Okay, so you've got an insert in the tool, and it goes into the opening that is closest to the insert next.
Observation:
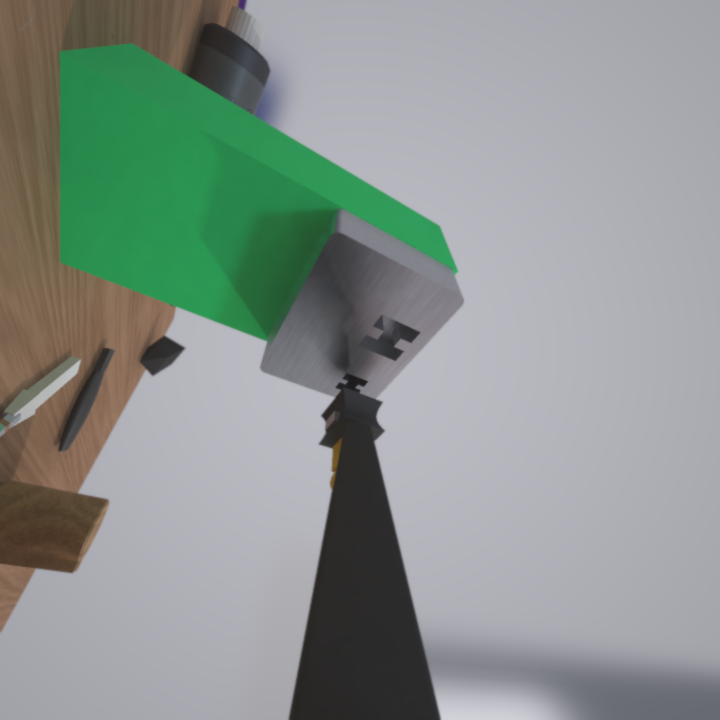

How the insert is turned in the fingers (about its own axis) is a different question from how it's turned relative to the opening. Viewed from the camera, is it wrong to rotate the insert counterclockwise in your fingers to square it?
No
